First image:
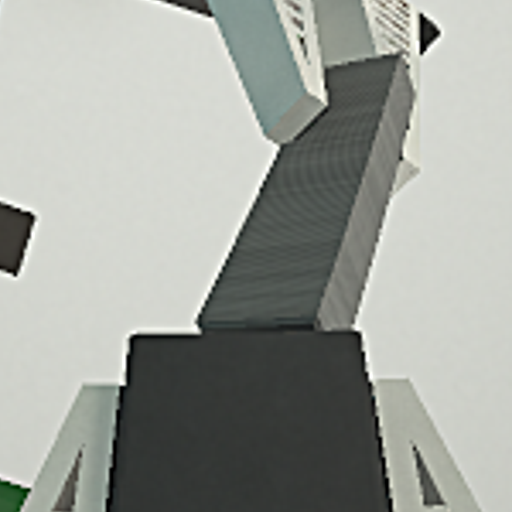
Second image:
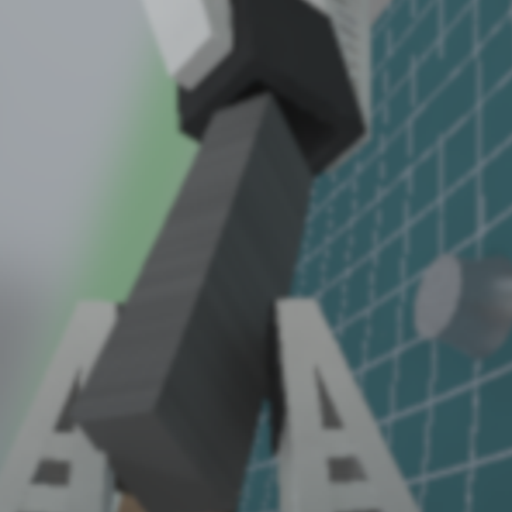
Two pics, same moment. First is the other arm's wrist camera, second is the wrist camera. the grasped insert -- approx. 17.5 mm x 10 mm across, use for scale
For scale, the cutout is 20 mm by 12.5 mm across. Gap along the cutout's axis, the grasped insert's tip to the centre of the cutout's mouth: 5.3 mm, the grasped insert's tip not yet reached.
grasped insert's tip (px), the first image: [265, 349]
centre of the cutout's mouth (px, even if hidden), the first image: [245, 381]
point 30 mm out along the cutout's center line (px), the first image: [240, 224]
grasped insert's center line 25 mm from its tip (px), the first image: [312, 229]
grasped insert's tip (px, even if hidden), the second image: [265, 144]
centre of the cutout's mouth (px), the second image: [274, 132]
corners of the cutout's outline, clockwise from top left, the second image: [206, 127], [255, 81], [340, 135], [292, 178]
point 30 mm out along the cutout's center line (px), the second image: [297, 261]
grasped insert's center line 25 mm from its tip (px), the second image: [238, 228]
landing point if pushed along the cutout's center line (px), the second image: [262, 124]
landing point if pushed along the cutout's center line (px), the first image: [267, 381]

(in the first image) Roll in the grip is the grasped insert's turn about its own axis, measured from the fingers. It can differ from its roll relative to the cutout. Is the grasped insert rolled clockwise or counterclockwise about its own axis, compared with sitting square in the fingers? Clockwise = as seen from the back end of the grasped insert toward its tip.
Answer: counterclockwise

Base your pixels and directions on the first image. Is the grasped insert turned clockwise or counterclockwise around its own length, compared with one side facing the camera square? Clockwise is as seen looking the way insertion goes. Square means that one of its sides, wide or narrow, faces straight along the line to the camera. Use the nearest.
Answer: clockwise

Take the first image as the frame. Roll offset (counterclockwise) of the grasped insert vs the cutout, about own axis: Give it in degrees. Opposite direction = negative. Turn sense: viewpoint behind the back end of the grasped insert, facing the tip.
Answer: -22

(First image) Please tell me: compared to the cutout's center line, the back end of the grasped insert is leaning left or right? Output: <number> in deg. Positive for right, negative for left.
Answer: 19

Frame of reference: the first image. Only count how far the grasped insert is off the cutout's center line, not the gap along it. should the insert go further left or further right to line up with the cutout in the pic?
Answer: further left

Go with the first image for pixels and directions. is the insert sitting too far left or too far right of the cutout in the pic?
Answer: too far right
